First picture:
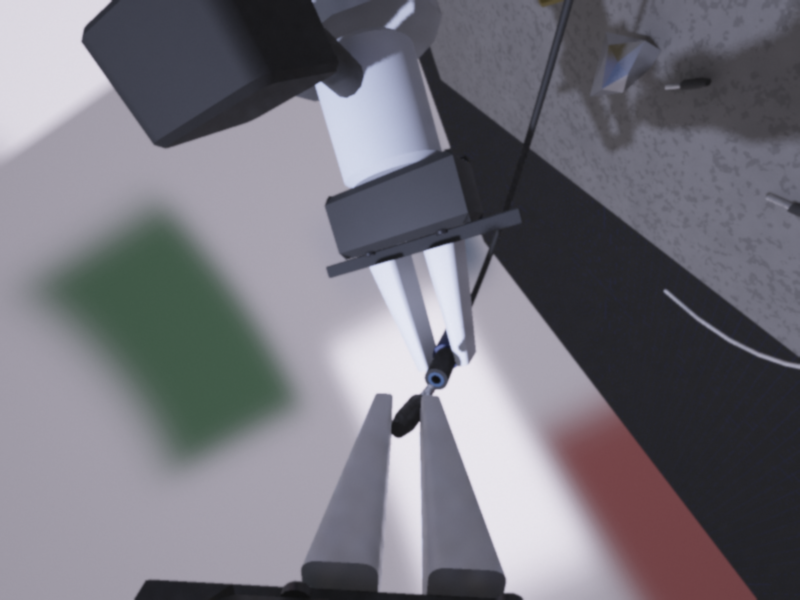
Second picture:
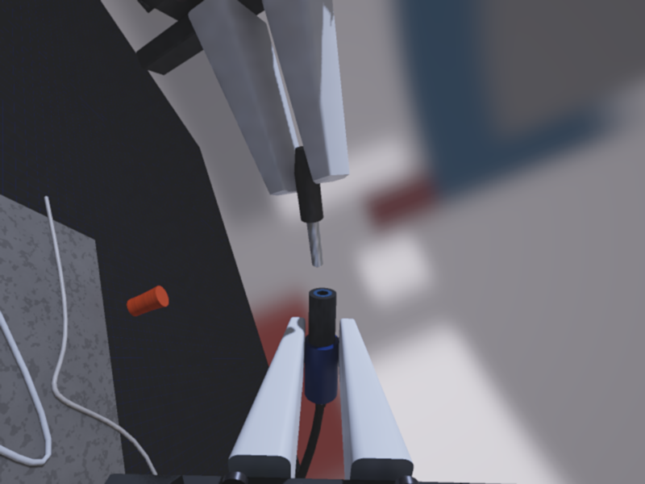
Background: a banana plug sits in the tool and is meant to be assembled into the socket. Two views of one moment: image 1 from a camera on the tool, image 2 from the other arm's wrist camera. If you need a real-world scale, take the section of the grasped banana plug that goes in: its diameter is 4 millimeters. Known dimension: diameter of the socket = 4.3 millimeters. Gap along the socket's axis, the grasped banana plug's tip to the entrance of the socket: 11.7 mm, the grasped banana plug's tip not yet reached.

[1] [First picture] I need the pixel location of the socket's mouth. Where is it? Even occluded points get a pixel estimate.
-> (436, 379)
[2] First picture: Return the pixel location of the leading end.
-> (430, 388)
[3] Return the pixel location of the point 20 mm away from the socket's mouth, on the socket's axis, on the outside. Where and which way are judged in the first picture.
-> (422, 408)
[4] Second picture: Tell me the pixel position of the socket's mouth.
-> (322, 293)
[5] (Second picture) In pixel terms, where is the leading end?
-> (317, 265)
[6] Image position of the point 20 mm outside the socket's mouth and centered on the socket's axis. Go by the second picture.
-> (323, 239)
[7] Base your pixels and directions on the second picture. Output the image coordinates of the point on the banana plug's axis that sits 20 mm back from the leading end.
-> (311, 212)
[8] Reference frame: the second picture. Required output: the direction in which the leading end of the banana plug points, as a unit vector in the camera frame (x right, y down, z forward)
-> [0.09, 0.87, 0.49]
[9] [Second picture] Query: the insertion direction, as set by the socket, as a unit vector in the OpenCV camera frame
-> [-0.02, 0.97, 0.24]
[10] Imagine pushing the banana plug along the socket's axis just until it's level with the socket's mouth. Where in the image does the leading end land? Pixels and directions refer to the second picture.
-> (317, 296)
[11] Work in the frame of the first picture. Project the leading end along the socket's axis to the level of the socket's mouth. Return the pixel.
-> (438, 373)
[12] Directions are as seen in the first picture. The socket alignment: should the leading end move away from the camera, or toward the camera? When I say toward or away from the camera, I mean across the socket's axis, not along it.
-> Away
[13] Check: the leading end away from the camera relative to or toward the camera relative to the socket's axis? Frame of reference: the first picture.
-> Toward
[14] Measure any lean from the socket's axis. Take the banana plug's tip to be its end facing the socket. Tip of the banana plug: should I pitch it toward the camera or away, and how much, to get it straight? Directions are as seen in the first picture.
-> Toward, 16°
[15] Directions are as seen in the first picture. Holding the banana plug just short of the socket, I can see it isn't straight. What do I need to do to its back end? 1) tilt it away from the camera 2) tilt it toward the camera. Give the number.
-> 1
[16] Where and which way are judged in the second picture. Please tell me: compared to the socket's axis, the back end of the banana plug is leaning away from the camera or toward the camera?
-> Toward
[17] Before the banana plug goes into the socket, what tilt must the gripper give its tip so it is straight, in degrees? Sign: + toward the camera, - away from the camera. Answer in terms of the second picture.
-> +16°
